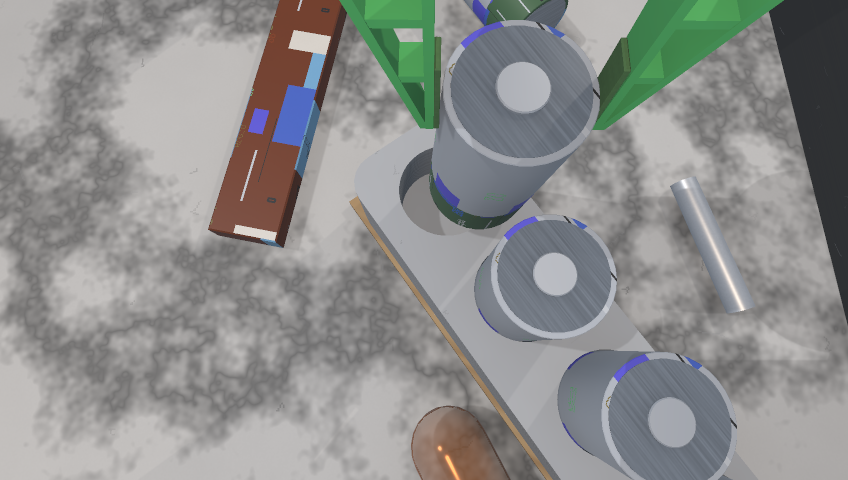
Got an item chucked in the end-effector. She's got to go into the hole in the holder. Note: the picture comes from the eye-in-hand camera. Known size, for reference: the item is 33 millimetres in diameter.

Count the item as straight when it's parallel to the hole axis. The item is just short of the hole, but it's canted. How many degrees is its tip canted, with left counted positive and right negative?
+2°
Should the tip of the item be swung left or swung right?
It should be swung right.
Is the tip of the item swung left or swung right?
It's swung left.
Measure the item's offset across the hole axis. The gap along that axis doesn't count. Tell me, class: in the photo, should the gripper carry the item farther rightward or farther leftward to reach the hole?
It should carry it farther leftward.
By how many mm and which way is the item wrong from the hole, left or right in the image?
9.8 mm right
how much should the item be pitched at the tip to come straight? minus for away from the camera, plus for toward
+2°
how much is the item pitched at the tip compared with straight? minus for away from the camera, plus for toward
-2°
